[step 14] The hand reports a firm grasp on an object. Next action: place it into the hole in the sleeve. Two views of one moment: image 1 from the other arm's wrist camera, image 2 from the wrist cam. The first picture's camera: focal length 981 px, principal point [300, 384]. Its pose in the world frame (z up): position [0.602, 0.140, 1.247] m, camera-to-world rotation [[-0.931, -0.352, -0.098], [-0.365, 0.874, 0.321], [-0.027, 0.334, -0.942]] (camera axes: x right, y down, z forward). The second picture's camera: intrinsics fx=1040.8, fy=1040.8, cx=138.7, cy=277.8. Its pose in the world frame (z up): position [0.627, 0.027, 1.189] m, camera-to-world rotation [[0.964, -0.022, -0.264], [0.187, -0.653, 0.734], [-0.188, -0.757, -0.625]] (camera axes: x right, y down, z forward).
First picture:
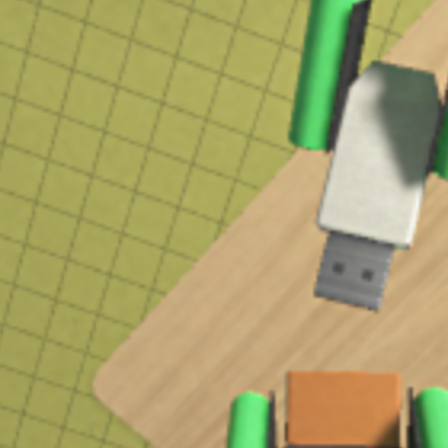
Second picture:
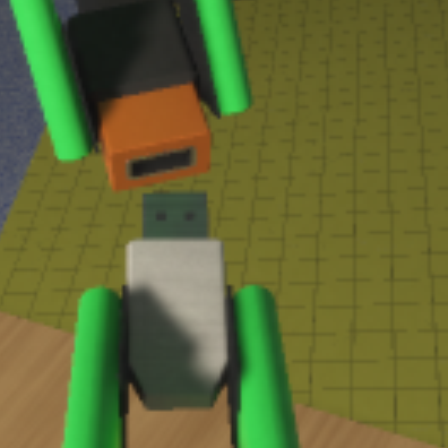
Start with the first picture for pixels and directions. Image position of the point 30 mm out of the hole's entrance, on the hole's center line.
[347, 208]
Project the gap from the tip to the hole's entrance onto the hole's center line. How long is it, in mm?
12.2 mm
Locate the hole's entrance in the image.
[345, 372]
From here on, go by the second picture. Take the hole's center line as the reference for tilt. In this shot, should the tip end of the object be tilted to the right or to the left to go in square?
It should be tilted to the left.
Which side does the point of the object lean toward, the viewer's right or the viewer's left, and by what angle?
The viewer's right, 13°
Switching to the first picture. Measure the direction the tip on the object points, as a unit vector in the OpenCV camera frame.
[-0.24, 0.97, 0.05]
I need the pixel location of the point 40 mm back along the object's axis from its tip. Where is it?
[400, 84]
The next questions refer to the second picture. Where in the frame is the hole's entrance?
[161, 163]
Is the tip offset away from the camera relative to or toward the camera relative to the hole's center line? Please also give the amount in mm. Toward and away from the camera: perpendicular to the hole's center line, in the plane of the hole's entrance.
Toward, 4.3 mm
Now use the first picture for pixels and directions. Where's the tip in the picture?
[346, 304]
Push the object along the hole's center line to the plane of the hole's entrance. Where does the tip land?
[345, 371]
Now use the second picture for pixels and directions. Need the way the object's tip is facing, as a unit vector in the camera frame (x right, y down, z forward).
[0.00, -0.83, 0.56]
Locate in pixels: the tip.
[174, 198]
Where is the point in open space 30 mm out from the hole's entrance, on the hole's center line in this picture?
[200, 289]
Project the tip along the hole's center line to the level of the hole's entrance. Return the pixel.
[159, 149]
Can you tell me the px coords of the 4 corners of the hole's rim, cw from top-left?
[129, 161], [192, 148], [192, 164], [131, 177]
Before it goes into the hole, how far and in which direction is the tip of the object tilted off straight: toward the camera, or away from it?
4° away from the camera
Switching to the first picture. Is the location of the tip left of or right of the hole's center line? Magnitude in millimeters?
0.0 mm
